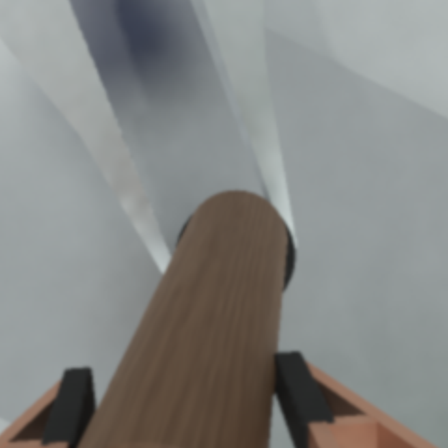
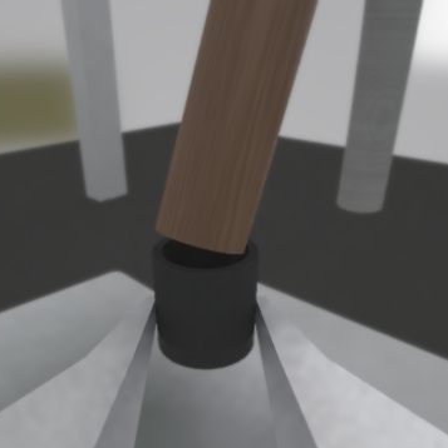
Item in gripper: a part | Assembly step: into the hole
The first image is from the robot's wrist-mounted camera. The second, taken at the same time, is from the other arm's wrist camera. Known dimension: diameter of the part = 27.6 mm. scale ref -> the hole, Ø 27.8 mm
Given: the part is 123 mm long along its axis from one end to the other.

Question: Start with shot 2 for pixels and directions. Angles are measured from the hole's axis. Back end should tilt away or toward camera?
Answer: toward
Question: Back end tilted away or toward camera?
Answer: away
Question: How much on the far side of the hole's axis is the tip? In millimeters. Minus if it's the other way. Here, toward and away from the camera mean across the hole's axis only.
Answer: -4
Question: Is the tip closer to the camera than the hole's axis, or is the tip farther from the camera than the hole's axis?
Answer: closer
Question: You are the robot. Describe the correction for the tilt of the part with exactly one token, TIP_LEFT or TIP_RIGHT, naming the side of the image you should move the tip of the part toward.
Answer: TIP_RIGHT
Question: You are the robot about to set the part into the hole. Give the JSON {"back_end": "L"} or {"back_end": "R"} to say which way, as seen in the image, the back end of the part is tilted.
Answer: {"back_end": "R"}
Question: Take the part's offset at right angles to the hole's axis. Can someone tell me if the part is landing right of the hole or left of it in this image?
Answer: It's landing left of it.
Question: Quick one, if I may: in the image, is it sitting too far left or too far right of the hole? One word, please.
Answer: left
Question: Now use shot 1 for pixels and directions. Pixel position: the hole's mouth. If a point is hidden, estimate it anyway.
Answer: (235, 257)
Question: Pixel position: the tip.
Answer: (236, 239)
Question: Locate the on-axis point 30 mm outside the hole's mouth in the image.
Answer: (245, 257)
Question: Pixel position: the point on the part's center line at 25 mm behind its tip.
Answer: (227, 271)
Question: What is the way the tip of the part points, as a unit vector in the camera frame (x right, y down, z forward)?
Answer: [0.14, -0.44, 0.89]
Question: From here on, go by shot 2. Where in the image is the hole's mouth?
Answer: (205, 249)
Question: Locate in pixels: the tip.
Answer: (200, 239)
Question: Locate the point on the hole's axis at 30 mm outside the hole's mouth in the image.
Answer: (204, 152)
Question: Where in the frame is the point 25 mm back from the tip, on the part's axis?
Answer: (222, 156)
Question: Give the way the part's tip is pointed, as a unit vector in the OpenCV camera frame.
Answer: [-0.26, 0.93, 0.27]
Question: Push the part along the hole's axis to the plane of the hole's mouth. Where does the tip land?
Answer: (200, 255)
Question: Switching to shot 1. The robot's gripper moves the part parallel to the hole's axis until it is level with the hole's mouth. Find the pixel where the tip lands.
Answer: (234, 240)
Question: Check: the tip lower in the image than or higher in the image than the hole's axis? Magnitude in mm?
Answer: 5 mm higher
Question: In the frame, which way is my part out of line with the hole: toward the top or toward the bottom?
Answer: top
